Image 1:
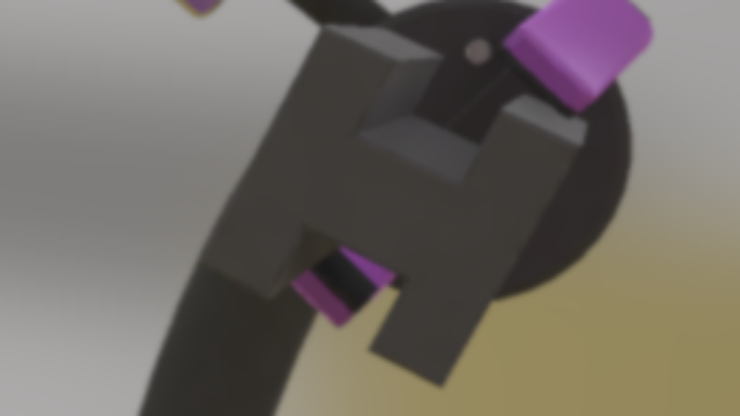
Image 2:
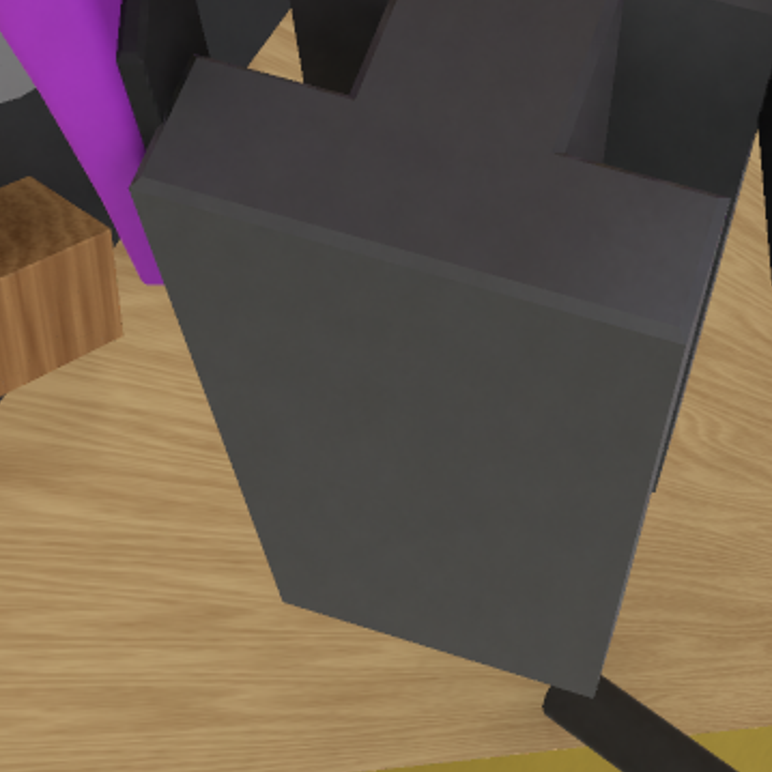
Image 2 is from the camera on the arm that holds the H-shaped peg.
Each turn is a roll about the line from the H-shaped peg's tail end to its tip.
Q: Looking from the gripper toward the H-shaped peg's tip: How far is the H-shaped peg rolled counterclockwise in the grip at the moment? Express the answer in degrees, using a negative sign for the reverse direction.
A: -18
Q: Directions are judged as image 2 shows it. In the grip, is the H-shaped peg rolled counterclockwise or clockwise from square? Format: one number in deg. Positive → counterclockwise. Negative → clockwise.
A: -18
